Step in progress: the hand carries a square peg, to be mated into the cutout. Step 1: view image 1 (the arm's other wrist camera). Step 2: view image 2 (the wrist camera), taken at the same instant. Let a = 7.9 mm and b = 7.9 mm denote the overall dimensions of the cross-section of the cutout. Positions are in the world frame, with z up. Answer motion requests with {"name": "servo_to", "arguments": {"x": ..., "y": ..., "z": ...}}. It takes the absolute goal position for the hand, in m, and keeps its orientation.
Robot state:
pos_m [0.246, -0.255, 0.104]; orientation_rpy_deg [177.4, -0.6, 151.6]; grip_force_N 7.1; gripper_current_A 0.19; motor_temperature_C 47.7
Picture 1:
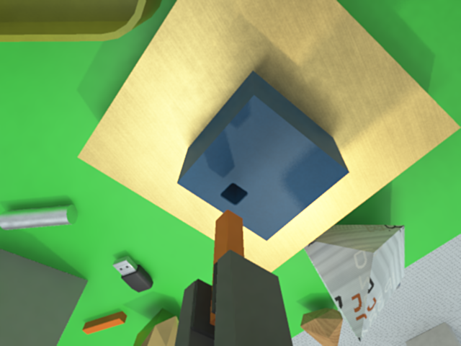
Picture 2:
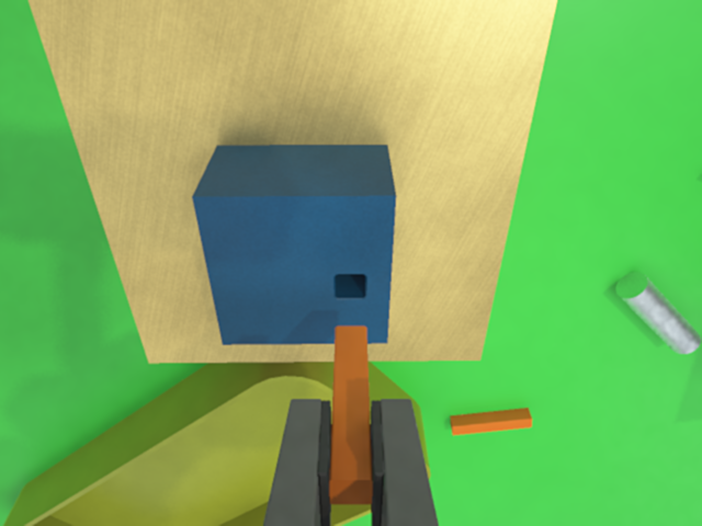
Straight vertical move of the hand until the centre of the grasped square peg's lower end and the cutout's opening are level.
{"name": "servo_to", "arguments": {"x": 0.246, "y": -0.255, "z": 0.087}}

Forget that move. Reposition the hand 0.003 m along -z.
{"name": "servo_to", "arguments": {"x": 0.246, "y": -0.255, "z": 0.101}}
